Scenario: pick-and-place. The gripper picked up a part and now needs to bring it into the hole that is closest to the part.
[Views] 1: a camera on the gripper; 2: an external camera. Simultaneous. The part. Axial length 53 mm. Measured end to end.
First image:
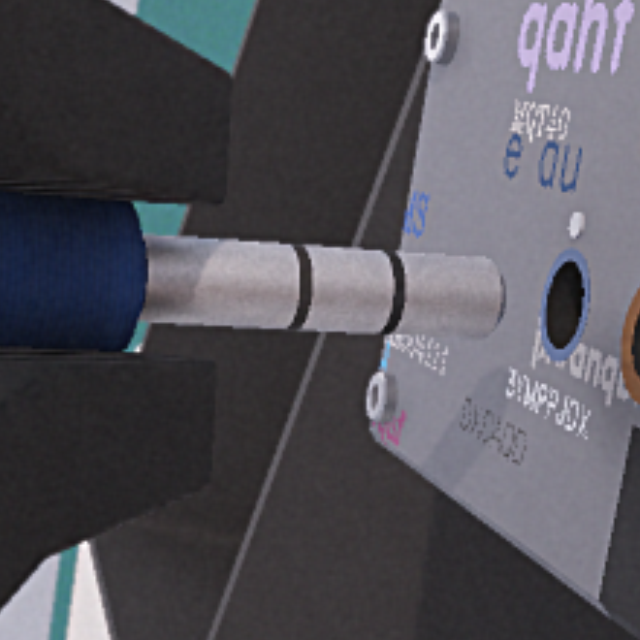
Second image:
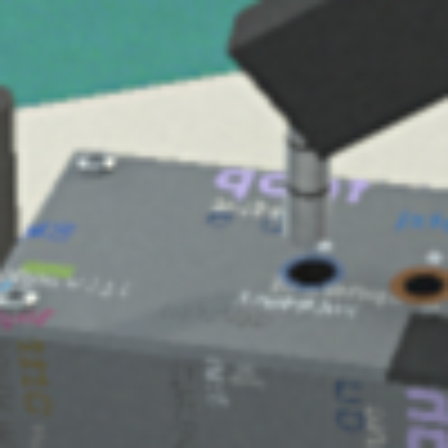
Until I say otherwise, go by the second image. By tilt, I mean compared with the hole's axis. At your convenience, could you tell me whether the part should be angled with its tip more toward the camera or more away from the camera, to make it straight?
Toward

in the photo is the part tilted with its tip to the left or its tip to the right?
left

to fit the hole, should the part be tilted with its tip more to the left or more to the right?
right

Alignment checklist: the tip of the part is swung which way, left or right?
left
